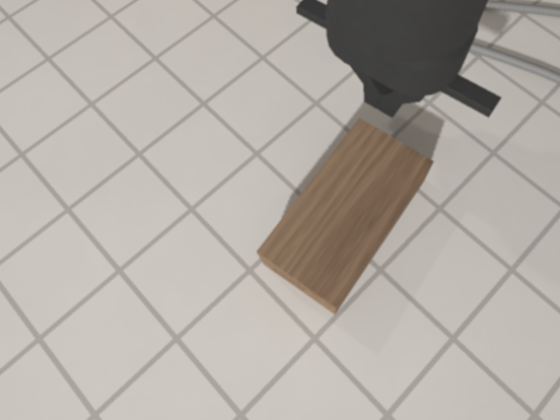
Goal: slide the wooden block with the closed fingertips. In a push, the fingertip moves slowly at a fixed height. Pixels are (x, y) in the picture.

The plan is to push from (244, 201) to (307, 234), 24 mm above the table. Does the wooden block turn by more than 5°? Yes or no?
Yes

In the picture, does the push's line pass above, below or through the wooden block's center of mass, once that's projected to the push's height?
Below it

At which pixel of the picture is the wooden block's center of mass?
(347, 213)

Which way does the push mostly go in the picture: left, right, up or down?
right
